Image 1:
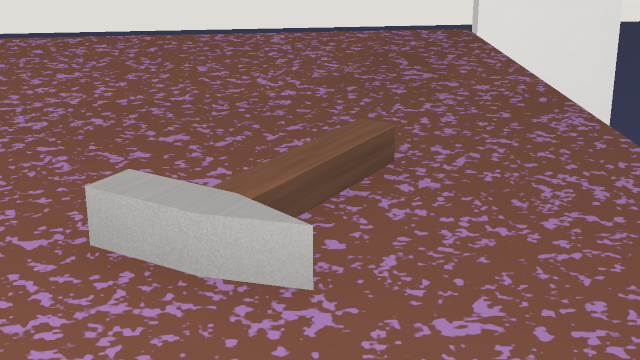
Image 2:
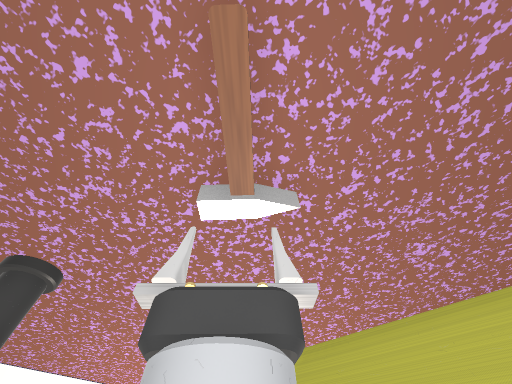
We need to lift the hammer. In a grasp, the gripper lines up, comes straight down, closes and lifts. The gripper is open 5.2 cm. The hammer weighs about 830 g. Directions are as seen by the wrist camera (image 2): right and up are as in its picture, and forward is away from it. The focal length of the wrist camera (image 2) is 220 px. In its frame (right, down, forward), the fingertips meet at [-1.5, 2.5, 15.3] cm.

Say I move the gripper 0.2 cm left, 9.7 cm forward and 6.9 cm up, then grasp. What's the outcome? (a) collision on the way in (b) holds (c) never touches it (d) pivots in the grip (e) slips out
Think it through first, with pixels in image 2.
Open fingertips: [217, 153] and [263, 153]
Their height above the table: 0.6 cm
Way in: clear.
The fingers overlap it by 1.8 cm from their tips.
Width at the pads: 2.8 cm
Once gripped, the pads press on it head-on.
Weight: about 830 g
Center of mass: [239, 195], 5.3 cm horizontally from the middle of where it's gripped
That's more twist than the pads can resist.
Answer: d
